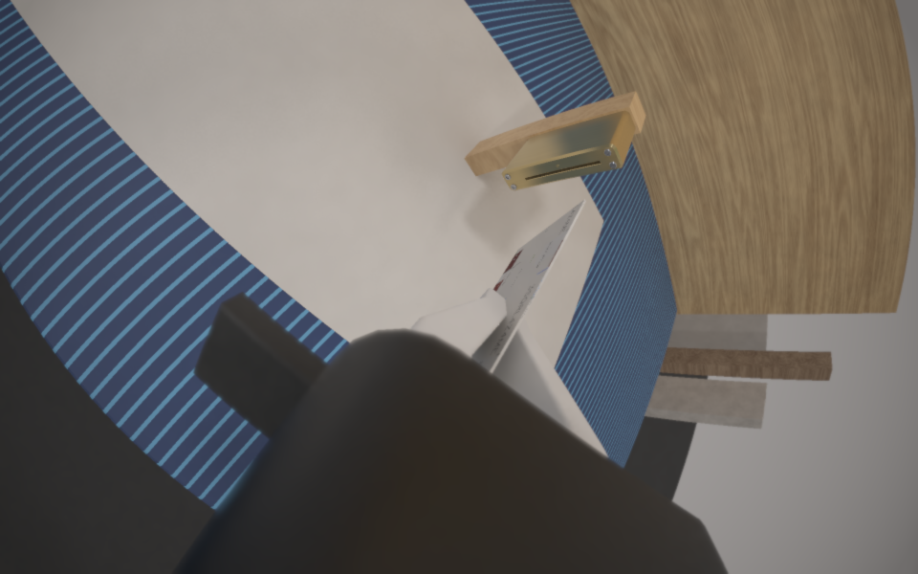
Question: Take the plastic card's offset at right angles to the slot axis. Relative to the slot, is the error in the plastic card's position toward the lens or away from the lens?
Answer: Toward the lens
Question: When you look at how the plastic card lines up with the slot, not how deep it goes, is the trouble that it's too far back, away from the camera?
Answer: No
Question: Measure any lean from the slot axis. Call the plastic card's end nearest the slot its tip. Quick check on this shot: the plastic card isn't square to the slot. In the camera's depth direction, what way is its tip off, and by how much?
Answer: Toward the camera, 2°
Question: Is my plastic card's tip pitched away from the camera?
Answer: No.
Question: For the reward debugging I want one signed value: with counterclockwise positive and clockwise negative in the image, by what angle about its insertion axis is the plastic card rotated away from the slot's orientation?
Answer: 26°
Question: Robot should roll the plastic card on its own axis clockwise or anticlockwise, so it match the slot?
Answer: clockwise
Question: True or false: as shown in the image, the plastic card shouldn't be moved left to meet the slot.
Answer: False
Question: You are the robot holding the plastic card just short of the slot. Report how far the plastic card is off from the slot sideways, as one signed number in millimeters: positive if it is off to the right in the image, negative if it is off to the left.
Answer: +9.4 mm
